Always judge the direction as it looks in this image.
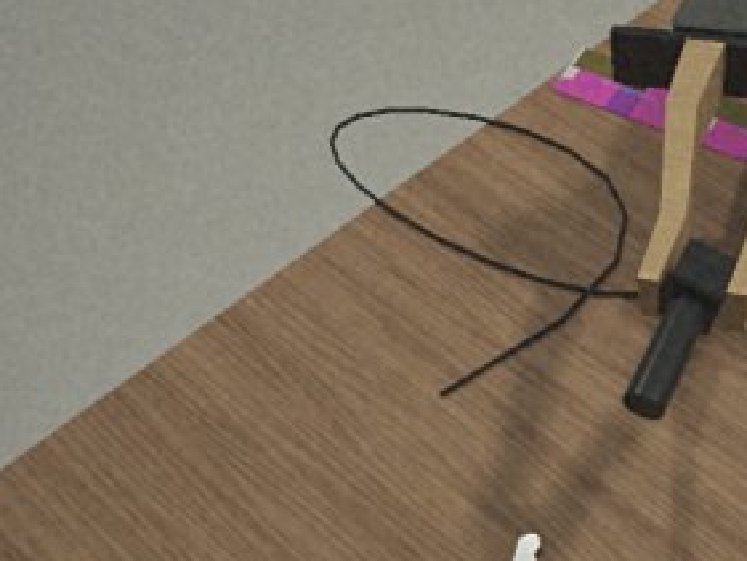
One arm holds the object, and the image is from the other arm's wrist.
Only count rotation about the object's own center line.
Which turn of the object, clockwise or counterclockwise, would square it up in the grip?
counterclockwise
